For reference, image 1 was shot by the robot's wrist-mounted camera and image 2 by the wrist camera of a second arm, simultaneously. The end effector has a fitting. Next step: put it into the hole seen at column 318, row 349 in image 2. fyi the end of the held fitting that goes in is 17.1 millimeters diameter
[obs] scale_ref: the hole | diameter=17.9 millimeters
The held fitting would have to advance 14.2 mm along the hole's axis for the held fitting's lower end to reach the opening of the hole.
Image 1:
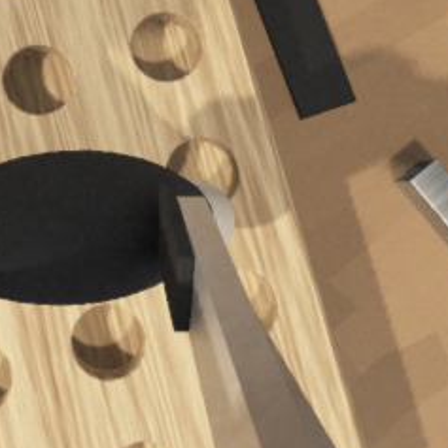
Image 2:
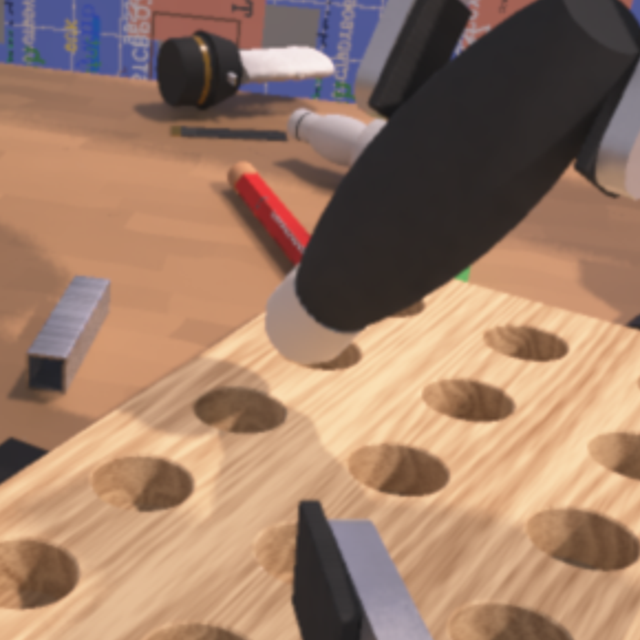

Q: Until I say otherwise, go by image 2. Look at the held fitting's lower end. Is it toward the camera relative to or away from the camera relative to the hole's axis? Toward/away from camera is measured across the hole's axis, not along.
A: toward

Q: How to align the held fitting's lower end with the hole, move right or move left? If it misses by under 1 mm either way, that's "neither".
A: right

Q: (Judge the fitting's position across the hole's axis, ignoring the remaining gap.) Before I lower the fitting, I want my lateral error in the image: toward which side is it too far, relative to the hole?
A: The left.

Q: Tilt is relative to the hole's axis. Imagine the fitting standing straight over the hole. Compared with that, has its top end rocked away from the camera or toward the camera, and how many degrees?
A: Toward the camera, 23.8 degrees.

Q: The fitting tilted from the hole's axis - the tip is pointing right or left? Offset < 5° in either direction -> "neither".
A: left

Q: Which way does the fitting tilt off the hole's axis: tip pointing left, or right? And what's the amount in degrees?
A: left, 26.3°

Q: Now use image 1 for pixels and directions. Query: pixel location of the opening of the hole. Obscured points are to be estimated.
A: x=241, y=305

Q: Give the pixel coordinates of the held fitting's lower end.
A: x=205, y=218

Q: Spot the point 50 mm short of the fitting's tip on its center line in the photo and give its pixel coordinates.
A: x=87, y=225

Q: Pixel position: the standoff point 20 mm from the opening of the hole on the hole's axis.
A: x=263, y=318

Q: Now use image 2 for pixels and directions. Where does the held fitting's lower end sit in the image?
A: x=294, y=334

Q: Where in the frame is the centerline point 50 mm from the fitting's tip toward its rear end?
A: x=454, y=170

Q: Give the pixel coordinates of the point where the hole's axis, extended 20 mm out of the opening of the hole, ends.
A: x=330, y=263

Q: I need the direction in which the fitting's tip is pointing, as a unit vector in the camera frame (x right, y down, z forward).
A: [-0.38, 0.50, 0.78]

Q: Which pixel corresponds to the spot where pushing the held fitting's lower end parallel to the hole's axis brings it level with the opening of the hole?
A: x=287, y=398

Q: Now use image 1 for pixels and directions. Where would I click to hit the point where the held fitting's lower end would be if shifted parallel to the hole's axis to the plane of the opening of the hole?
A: x=193, y=217
